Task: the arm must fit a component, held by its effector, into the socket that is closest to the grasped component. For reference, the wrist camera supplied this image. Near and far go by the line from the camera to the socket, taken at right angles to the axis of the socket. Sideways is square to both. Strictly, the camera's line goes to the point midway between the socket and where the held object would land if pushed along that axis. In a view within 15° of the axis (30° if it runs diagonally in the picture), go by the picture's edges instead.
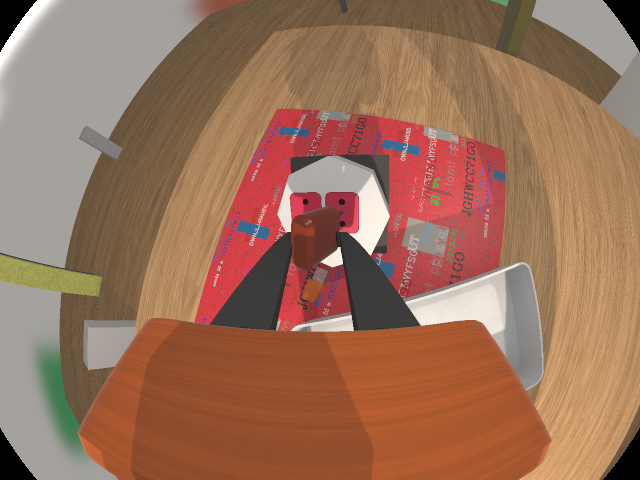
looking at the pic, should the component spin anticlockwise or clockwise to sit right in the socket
anticlockwise

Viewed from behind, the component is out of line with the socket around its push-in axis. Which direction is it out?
Clockwise

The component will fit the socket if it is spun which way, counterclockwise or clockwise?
counterclockwise

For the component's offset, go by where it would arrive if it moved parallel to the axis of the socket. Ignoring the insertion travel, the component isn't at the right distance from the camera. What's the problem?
It's too far from the camera.

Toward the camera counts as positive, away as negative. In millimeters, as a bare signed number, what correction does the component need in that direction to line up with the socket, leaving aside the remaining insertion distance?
6

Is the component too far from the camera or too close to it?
Too far from the camera, by 6 mm.

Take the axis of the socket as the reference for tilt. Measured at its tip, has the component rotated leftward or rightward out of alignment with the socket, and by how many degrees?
Rightward, 14°

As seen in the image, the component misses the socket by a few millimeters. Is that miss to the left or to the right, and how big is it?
To the right, 4 mm

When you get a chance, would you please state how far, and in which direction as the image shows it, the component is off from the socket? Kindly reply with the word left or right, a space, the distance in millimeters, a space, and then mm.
right 4 mm

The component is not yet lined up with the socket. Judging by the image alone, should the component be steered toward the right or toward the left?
Toward the left
